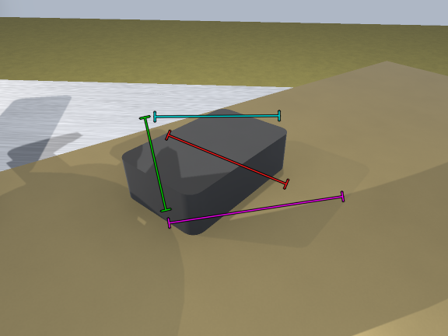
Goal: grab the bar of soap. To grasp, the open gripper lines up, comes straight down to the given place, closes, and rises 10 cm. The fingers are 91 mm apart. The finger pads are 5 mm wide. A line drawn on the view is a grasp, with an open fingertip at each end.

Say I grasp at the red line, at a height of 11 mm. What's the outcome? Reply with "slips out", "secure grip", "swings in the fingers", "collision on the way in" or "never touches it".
secure grip
